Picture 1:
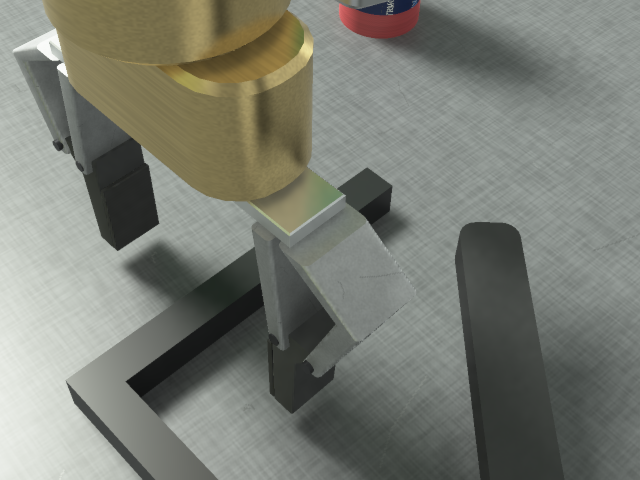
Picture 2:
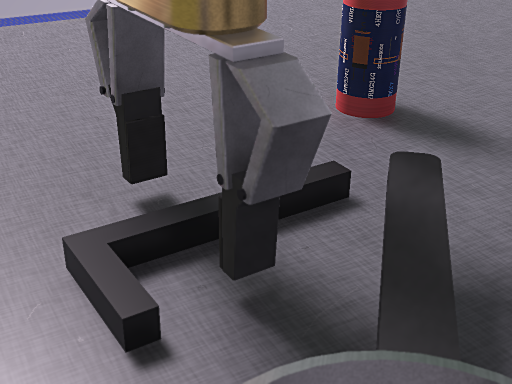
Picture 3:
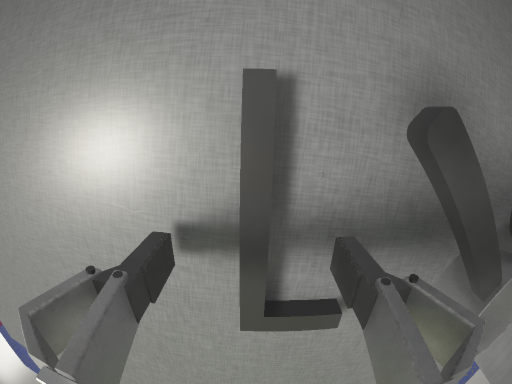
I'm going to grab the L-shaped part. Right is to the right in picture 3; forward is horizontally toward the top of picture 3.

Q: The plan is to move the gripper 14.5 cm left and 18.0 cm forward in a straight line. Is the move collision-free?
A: No.
